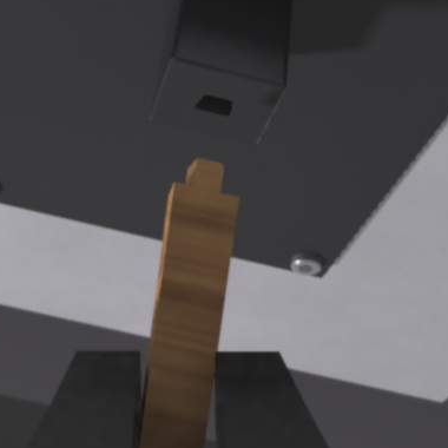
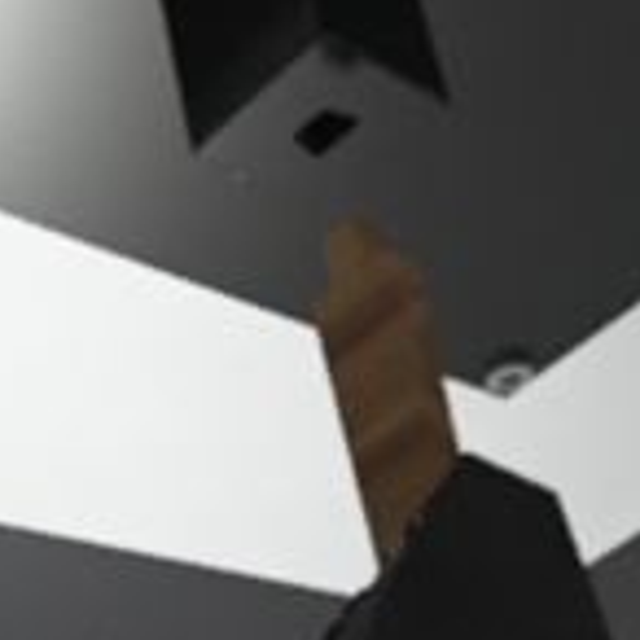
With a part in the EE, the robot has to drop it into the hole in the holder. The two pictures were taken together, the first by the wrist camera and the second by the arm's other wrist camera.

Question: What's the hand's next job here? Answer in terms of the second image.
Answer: It's lined up and straight, so push it straight in.
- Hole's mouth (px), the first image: (215, 105)
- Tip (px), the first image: (207, 166)
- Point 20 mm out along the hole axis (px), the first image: (199, 230)
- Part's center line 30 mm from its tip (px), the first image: (177, 386)
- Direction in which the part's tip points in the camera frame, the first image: [0.14, -0.80, 0.58]
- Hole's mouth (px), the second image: (324, 131)
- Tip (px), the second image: (350, 235)
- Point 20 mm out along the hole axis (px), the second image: (377, 342)
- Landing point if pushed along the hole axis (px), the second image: (324, 131)
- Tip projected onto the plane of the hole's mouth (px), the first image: (215, 105)
